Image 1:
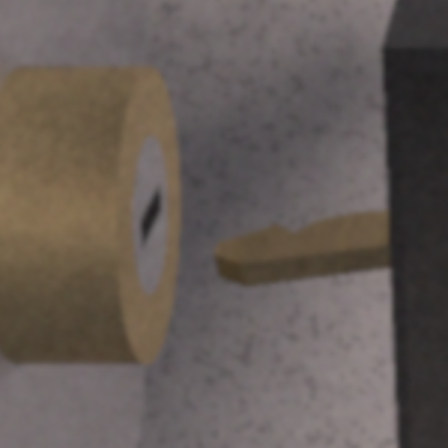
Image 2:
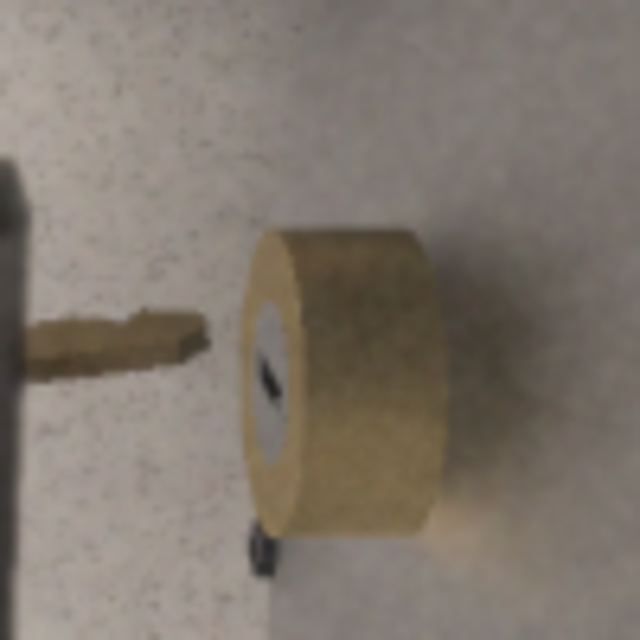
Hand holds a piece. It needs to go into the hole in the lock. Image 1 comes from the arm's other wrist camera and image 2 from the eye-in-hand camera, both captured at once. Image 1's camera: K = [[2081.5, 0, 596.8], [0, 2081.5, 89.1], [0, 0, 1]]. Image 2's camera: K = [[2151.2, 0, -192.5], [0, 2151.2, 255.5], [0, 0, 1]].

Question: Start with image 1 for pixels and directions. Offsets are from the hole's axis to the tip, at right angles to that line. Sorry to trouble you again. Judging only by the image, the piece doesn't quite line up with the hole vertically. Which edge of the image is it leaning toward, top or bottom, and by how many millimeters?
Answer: Bottom, 4.0 mm
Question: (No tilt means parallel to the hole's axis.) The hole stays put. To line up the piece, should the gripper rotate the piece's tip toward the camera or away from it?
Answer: Rotate the tip 3° toward the camera.
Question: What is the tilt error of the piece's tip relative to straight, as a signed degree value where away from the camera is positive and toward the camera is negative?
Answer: +3°
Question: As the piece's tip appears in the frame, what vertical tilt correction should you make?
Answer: Tip tilted up
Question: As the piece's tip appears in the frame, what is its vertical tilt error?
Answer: Tip tilted down
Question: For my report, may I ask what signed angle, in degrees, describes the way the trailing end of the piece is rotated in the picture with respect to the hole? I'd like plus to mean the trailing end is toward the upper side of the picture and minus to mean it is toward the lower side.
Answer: +7°
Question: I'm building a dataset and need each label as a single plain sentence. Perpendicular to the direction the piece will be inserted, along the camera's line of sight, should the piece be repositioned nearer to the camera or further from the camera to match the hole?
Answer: It should be repositioned nearer to the camera.
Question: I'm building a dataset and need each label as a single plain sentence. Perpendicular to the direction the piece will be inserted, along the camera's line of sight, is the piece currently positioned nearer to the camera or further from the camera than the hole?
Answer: It is positioned further from the camera.
